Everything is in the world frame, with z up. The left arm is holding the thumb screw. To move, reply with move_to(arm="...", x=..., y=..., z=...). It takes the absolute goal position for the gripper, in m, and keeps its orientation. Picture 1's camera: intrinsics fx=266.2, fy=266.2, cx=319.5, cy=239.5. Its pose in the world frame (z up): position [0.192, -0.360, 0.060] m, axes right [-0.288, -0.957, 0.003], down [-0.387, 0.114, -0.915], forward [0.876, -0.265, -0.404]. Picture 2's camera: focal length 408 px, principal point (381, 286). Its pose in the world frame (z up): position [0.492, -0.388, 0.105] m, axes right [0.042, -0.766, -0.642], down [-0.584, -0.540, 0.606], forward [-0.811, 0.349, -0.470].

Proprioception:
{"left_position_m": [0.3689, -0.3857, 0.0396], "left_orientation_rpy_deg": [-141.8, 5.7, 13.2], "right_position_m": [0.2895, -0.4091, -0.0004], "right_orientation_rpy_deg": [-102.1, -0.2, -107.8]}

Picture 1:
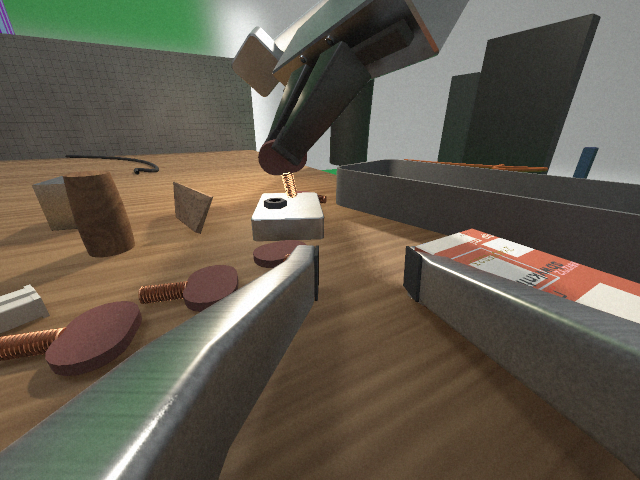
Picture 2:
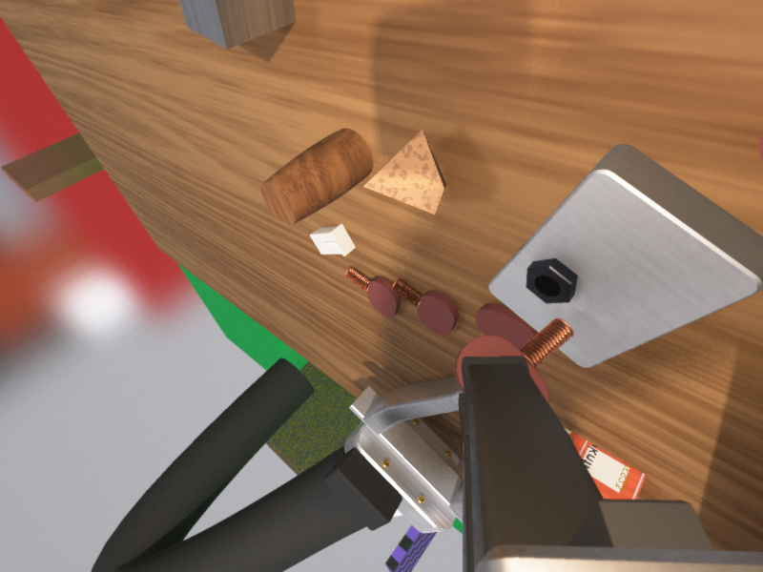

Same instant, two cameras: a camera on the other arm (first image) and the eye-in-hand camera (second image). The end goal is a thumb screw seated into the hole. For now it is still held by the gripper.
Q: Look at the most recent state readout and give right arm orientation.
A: [-102.1, -0.2, -107.8]
